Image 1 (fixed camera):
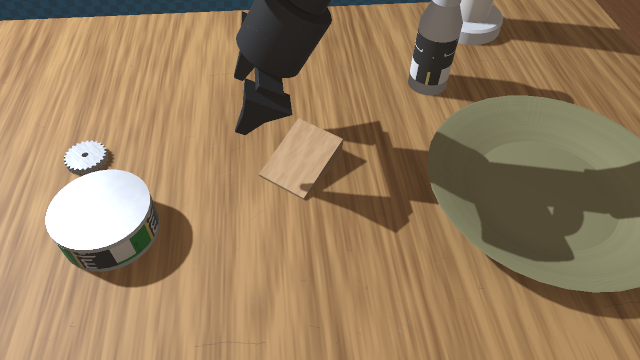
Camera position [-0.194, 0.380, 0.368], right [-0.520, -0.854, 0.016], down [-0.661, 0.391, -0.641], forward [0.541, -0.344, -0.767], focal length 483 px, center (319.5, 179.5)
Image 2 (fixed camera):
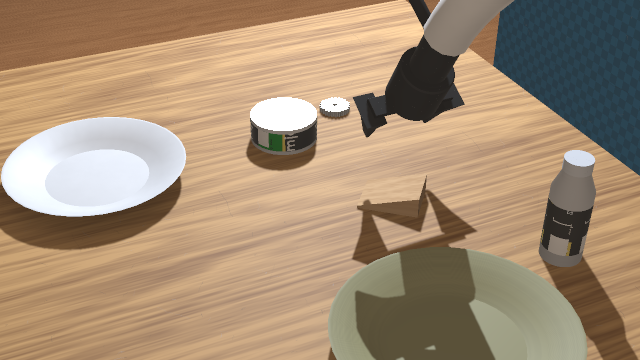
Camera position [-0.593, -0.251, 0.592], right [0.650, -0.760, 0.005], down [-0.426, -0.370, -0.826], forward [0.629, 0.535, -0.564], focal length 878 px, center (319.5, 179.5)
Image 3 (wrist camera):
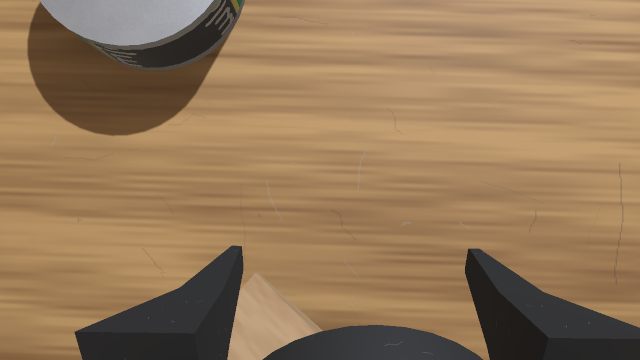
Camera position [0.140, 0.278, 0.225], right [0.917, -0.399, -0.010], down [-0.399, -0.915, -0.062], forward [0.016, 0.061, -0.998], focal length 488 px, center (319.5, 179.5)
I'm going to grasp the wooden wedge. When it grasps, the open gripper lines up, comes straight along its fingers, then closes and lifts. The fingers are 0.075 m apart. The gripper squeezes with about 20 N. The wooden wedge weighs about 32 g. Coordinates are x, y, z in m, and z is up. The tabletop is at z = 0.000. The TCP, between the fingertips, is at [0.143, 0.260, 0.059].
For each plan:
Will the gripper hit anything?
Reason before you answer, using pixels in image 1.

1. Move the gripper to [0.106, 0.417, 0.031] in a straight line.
Path of the gripper's tip: [239, 104] to [92, 217]
Height above the table: 0.059 m to 0.031 m
After 0.130 m, a finger hits the can at [125, 230].
Answer: Yes.
